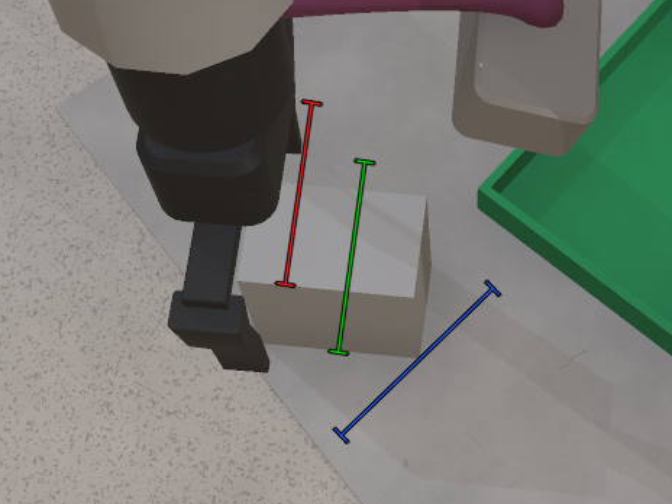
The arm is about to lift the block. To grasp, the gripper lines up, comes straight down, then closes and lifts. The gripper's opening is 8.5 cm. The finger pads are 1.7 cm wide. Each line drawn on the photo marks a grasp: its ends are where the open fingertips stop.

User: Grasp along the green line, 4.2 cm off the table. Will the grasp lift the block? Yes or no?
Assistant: Yes
